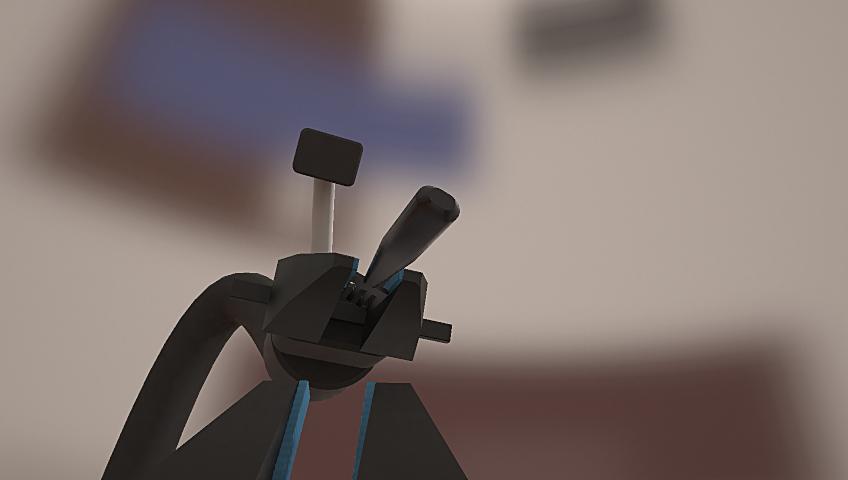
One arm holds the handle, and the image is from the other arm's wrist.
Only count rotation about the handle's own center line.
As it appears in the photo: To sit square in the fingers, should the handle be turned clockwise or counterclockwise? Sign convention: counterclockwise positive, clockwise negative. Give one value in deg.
+19

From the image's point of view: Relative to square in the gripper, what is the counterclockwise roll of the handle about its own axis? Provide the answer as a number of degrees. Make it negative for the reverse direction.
-19

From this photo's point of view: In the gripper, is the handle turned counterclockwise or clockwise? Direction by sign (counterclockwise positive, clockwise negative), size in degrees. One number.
-19
